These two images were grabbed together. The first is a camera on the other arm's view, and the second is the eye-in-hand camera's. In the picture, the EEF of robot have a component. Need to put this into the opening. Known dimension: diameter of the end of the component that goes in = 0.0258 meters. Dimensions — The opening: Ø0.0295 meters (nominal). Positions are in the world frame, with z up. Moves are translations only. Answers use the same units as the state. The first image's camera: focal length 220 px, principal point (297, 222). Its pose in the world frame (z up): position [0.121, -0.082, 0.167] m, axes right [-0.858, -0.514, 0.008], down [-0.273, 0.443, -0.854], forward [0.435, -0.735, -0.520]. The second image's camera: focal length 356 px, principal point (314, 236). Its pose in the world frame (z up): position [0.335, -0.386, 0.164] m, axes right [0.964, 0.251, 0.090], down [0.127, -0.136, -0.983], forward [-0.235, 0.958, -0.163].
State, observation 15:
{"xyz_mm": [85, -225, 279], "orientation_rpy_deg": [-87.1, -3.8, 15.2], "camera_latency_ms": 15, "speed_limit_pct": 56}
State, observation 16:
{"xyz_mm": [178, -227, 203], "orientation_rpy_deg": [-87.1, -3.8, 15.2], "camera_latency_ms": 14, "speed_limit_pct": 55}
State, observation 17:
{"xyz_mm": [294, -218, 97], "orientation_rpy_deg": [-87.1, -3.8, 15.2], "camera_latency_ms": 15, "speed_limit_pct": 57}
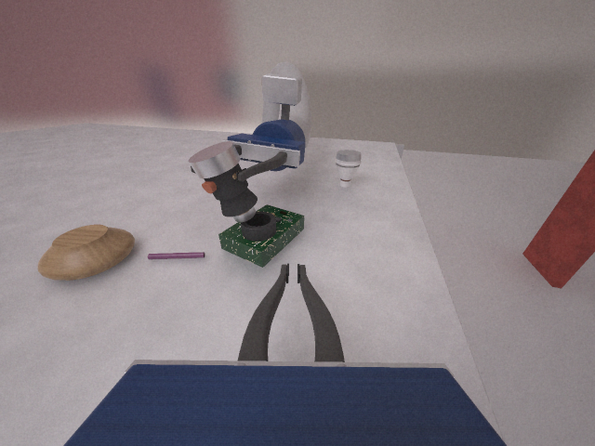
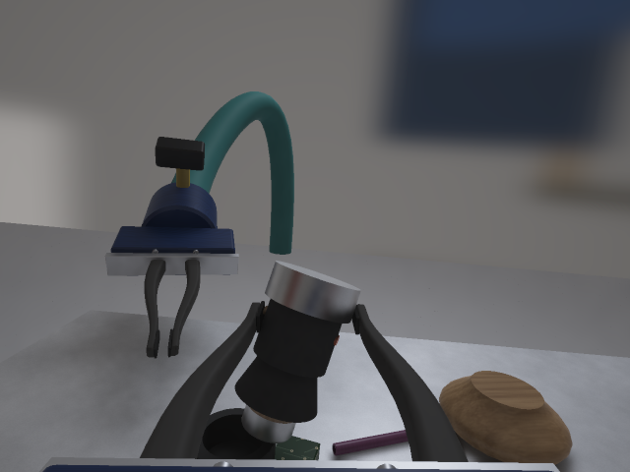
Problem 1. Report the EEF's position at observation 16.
[178, -227, 203]

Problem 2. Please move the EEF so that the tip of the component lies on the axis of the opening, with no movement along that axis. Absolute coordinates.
[280, -223, 97]

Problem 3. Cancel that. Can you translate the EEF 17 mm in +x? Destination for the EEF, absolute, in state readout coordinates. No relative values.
[311, -218, 97]
